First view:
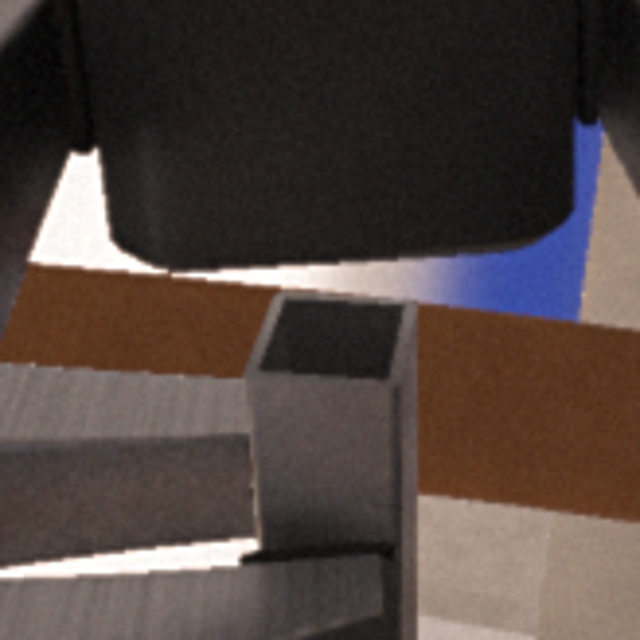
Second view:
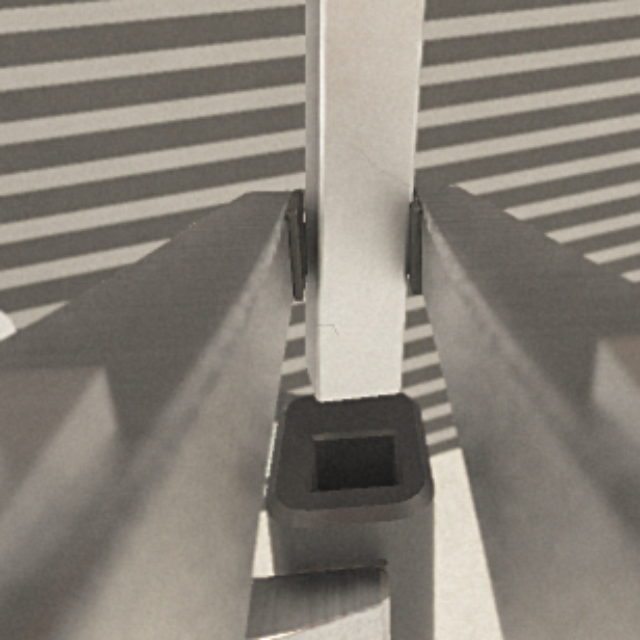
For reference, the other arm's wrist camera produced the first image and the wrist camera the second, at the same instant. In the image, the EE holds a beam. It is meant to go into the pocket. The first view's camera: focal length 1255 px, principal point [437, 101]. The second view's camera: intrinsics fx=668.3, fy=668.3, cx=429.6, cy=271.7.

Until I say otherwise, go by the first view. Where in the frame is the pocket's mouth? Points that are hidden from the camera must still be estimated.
[285, 198]
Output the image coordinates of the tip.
[334, 336]
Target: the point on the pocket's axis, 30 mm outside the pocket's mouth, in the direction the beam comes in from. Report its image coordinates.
[304, 461]
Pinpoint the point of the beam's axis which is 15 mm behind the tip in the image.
[338, 455]
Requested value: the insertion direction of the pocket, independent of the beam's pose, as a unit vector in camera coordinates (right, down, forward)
[-0.02, -0.93, -0.36]
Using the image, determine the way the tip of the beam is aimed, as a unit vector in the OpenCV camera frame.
[0.01, -0.91, -0.42]
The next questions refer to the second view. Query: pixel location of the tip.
[351, 375]
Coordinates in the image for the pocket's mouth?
[354, 458]
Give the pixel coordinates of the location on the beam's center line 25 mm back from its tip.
[355, 247]
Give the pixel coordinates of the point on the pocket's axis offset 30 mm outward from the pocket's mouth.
[346, 312]
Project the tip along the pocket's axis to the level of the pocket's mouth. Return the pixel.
[355, 446]
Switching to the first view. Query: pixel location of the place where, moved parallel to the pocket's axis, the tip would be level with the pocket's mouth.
[325, 194]
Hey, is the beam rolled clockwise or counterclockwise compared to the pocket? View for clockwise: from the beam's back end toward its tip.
Counterclockwise
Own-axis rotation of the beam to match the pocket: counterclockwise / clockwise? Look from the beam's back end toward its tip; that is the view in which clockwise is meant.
Clockwise
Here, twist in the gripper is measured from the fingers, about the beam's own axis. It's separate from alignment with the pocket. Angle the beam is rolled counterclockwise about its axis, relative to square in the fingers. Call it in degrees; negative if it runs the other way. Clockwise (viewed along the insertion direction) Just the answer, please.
11
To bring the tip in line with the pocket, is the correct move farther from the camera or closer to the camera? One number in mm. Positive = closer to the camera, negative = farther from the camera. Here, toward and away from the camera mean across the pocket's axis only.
0.0
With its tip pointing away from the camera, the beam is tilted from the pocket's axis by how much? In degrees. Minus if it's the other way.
-4
